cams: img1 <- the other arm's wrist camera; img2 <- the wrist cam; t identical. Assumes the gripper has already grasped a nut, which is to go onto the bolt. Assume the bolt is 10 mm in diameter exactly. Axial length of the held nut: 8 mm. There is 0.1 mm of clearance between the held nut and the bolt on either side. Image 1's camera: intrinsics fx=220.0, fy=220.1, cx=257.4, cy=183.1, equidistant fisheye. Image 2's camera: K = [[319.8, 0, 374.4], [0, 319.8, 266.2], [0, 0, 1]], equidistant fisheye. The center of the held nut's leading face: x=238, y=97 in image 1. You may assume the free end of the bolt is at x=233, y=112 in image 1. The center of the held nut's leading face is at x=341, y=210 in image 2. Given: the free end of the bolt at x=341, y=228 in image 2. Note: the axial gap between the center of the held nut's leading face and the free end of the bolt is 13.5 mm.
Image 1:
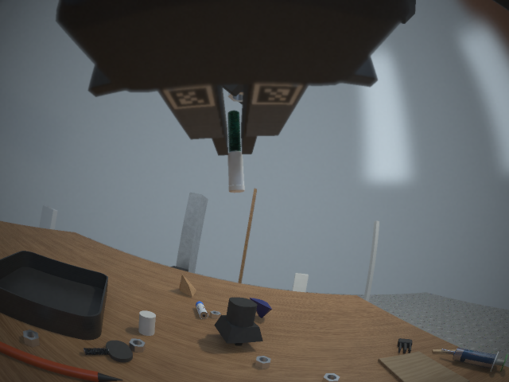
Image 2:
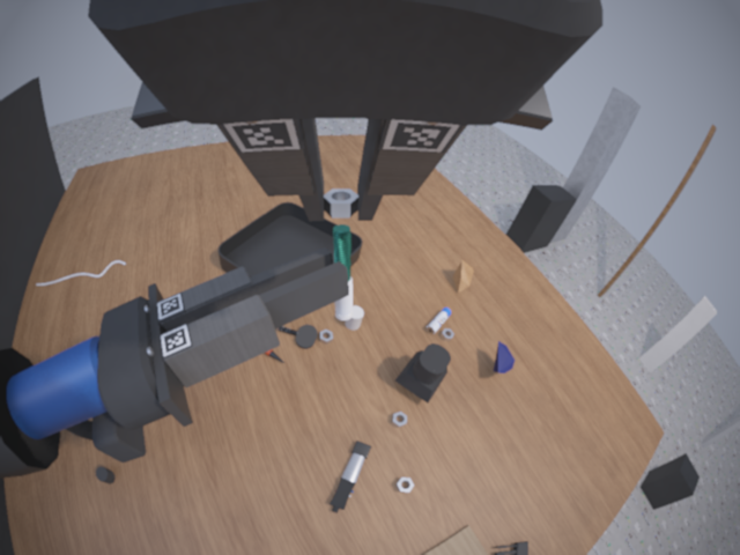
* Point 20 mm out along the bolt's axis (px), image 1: x=233, y=93
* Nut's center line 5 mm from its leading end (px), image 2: x=341, y=201
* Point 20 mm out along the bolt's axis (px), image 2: x=341, y=194
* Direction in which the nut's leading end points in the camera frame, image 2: [-0.06, 0.76, 0.65]
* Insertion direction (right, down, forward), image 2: [-0.04, 0.82, 0.57]
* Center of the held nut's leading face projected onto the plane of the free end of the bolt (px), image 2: x=341, y=232
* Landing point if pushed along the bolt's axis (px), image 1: x=239, y=111
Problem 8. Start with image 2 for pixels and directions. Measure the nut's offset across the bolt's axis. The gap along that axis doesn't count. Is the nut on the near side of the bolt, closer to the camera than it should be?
Yes
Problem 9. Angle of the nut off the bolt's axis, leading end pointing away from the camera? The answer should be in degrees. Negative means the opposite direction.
6
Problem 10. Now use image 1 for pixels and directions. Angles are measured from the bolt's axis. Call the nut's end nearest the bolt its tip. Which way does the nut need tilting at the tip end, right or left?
Right
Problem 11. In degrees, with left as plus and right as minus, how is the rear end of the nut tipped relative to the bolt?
-5°
